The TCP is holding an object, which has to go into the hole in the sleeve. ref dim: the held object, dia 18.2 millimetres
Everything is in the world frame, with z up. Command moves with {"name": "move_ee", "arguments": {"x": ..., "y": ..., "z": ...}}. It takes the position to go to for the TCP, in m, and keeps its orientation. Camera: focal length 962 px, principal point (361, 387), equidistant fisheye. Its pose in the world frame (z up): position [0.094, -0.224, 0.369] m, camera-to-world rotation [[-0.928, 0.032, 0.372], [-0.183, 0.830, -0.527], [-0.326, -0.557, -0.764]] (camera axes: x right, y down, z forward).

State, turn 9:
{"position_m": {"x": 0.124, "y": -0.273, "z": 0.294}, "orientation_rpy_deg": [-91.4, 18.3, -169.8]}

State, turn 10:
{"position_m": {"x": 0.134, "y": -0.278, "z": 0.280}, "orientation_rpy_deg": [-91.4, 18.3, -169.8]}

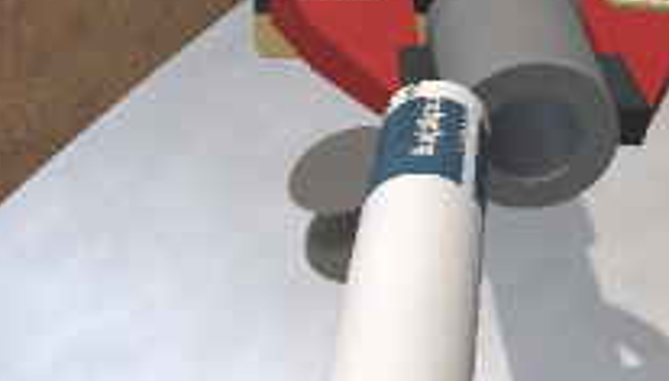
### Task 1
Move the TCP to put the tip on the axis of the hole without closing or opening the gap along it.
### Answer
{"name": "move_ee", "arguments": {"x": 0.119, "y": -0.281, "z": 0.271}}
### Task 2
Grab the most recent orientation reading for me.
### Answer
[-91.4, 18.3, -169.8]
